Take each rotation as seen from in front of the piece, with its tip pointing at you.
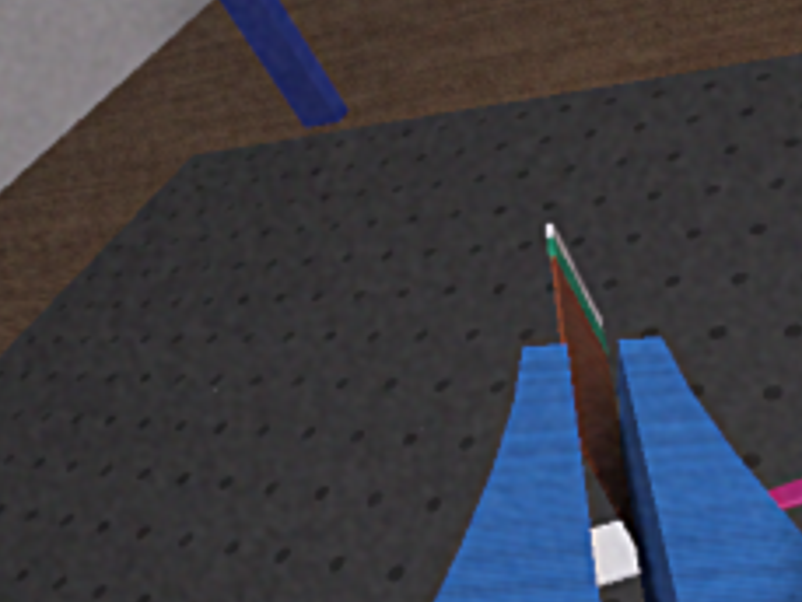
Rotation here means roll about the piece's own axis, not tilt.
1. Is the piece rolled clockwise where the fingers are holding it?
yes
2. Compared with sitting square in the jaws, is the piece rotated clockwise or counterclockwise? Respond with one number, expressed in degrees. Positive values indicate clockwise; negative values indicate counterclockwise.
+22
